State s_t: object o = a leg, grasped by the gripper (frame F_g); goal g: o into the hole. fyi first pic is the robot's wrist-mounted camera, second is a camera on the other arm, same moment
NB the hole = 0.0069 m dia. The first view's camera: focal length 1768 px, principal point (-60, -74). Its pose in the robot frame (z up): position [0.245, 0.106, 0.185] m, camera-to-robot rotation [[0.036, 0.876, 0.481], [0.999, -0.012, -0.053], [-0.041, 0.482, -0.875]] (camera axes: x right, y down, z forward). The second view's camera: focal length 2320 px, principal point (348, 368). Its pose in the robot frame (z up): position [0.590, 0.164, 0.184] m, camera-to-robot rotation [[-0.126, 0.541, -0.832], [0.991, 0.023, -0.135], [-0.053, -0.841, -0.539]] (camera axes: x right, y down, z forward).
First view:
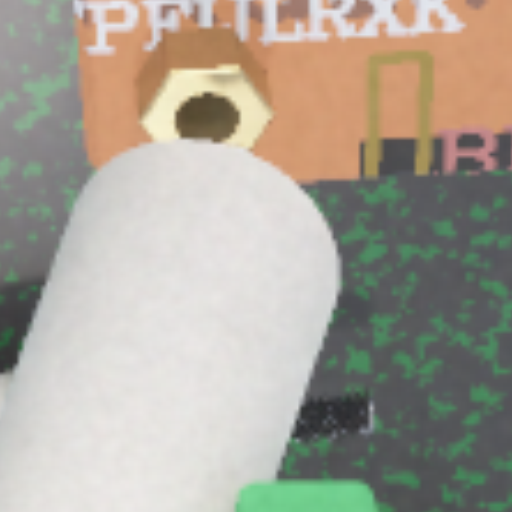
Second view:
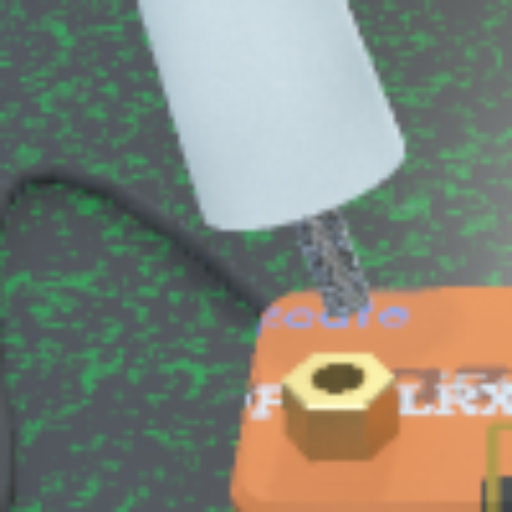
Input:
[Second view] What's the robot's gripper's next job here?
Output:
Swing the leg's tail end 15 degrees right and 9 degrees closer to the camera, pivoting on its tip. Move the leg 0.0018 m left and 0.0006 m closer to the camera. Then guide it straight in.
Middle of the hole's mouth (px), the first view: (206, 120)
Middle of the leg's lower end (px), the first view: (232, 168)
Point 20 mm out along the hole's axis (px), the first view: (225, 240)
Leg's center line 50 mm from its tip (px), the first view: (118, 493)
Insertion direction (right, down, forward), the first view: [0.04, -0.48, 0.88]
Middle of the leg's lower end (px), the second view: (348, 307)
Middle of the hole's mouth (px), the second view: (338, 378)
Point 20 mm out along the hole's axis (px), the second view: (329, 236)
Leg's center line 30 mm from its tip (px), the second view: (268, 80)
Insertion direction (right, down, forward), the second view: [0.05, 0.84, 0.54]
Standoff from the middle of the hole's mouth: 0.0097 m
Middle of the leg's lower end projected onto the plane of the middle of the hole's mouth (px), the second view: (353, 374)
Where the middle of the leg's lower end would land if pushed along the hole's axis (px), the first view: (223, 113)
